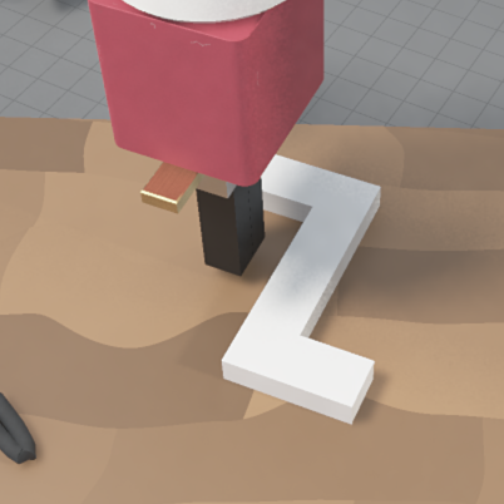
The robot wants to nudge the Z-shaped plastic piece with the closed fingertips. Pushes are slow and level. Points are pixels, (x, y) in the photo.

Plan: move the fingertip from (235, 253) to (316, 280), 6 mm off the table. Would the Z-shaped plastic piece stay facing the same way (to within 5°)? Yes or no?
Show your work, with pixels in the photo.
In the photo, it goes mostly right.
The center of mass is at (306, 277).
The push's line passes through the center of mass.
Pushing right, through the center of mass, slides it with almost no turn.
Answer: Yes
